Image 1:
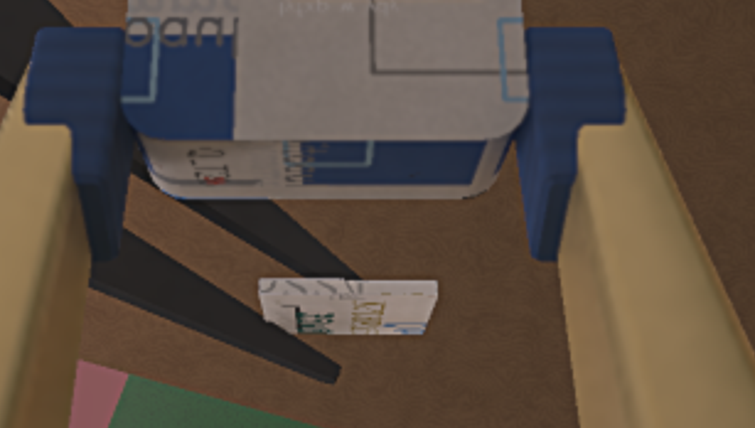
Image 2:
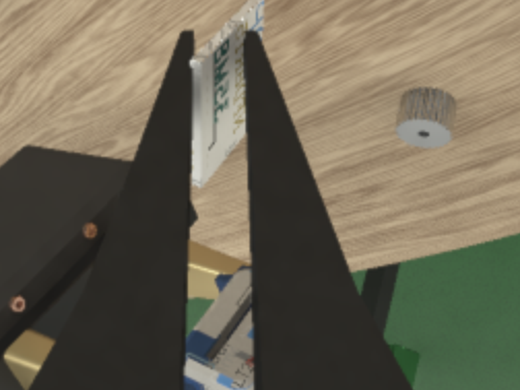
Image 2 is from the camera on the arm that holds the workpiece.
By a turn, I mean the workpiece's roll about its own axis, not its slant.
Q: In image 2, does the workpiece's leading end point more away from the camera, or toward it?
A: away

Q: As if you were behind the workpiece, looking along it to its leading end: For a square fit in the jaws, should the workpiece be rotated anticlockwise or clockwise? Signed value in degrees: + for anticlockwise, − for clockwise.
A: +30

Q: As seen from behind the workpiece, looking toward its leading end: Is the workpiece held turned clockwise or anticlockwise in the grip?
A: clockwise
